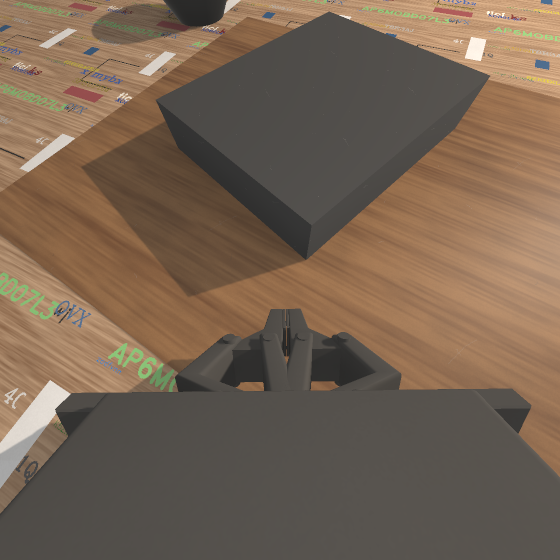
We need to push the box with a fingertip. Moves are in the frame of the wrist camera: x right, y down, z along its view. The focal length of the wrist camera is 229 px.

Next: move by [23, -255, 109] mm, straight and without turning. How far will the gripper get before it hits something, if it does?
About 46 mm
